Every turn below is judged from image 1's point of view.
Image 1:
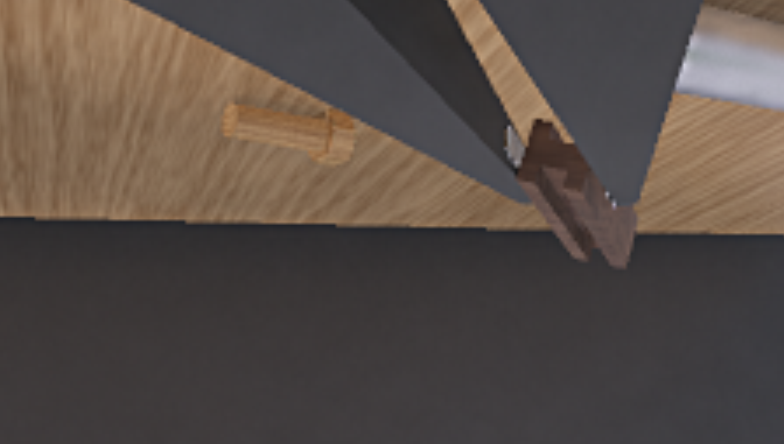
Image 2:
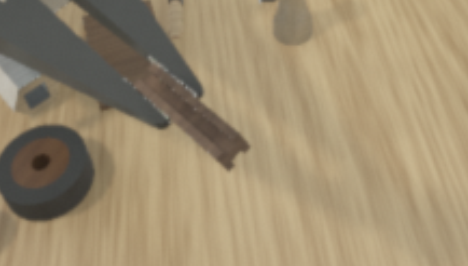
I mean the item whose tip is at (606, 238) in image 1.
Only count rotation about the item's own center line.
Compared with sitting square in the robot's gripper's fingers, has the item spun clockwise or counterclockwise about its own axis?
Clockwise
